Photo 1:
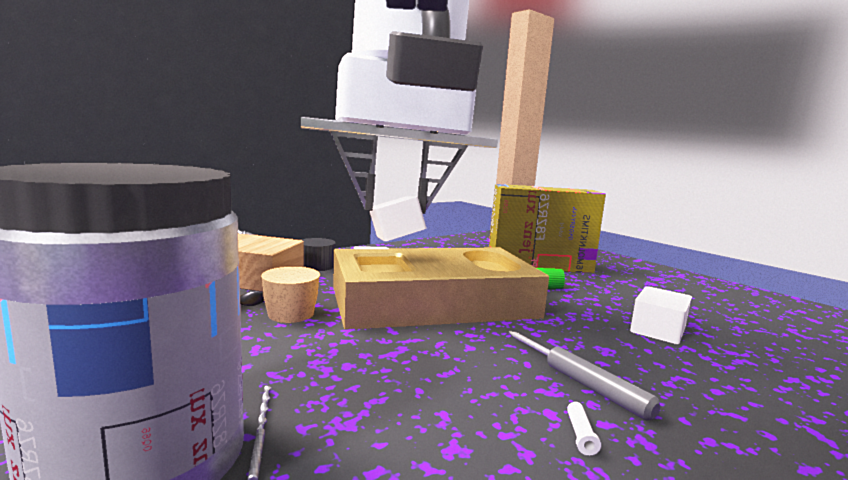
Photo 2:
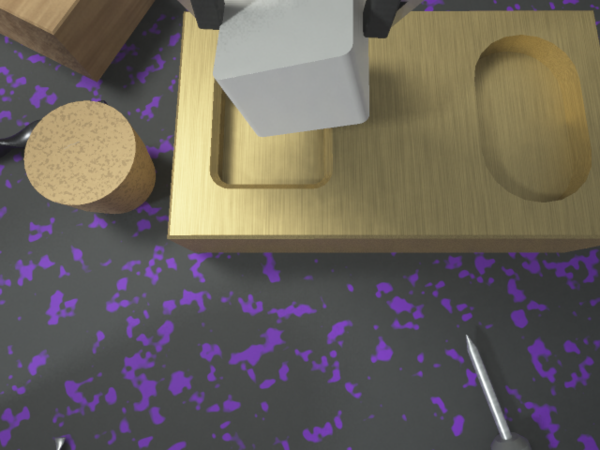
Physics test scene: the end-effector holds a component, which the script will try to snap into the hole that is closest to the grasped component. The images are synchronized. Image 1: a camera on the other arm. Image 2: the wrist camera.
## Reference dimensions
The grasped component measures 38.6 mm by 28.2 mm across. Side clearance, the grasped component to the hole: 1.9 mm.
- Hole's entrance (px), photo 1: x=383, y=261
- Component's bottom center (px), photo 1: x=400, y=232
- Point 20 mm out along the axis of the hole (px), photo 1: x=384, y=232
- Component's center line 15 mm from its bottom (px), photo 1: x=394, y=211
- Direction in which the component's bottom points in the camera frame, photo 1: [0.27, 0.95, 0.16]
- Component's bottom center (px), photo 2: x=312, y=65
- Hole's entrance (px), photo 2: x=272, y=114
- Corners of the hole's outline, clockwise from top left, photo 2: x=221, y=52, x=324, y=52, x=326, y=182, x=215, y=182
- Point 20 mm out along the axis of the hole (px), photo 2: x=266, y=75
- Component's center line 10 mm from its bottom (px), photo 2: x=300, y=34
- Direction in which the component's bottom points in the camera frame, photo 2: [0.30, 0.33, 0.89]
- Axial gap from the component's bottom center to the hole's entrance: 19.4 mm
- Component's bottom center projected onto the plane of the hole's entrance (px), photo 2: x=310, y=104
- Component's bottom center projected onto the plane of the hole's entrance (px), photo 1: x=399, y=260
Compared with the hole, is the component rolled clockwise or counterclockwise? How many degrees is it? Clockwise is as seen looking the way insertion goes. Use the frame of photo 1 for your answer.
1° clockwise
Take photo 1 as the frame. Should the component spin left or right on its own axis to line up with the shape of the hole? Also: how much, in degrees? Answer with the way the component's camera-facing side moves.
1° right
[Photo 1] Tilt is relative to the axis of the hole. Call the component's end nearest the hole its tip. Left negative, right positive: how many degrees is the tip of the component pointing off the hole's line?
19°
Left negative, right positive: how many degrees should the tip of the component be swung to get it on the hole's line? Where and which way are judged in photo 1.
-19°
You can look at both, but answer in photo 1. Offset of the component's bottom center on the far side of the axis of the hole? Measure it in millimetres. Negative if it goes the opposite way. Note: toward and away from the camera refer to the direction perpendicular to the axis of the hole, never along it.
5.9
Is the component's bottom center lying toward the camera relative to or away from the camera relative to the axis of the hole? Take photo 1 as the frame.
Away
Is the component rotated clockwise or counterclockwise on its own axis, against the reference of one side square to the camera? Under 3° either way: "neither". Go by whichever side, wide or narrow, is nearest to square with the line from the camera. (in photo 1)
Counterclockwise
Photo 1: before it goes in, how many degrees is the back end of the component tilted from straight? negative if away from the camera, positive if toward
-4°
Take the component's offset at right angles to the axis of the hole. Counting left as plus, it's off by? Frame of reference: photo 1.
-10.6 mm
